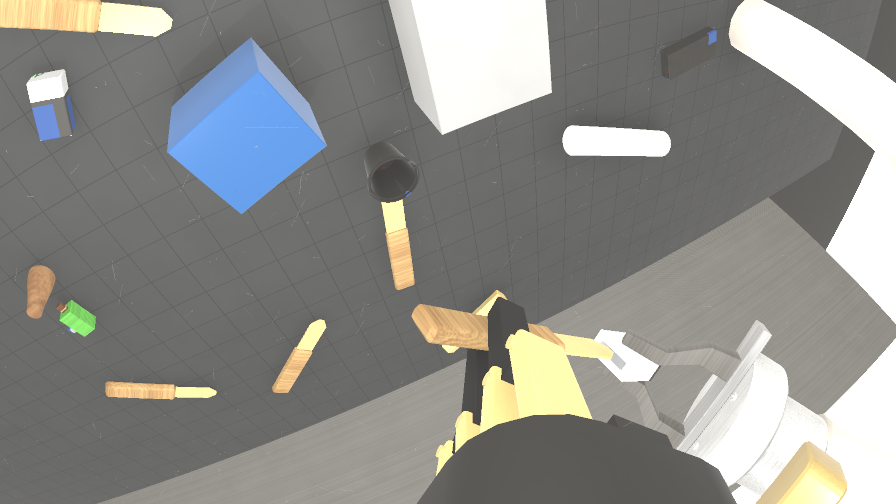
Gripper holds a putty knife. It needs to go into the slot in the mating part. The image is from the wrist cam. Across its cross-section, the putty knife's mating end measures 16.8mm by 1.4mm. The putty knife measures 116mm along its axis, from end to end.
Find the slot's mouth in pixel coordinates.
(611, 355)
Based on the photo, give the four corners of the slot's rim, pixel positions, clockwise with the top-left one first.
(602, 339), (626, 363), (621, 370), (597, 347)
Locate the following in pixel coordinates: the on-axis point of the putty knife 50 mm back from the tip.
(544, 341)
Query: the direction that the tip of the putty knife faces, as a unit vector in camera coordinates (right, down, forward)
[0.82, 0.22, 0.53]
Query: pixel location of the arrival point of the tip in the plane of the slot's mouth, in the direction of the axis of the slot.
(614, 350)
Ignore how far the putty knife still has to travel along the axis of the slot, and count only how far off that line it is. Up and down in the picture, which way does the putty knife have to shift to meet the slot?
Down
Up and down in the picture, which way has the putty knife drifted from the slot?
Up
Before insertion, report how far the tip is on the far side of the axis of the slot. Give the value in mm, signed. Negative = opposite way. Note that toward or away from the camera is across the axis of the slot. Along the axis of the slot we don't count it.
-1.5
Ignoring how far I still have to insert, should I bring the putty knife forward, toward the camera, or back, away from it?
I should bring it back.
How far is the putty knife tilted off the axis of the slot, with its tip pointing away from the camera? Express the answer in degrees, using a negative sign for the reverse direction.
-2
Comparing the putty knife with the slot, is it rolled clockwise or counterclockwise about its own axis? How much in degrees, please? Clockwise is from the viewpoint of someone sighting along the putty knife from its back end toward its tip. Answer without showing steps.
Counterclockwise, 3°
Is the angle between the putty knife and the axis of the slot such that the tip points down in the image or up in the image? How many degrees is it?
Down, 2°
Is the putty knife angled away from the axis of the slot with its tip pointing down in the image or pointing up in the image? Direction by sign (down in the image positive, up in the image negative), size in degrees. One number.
2
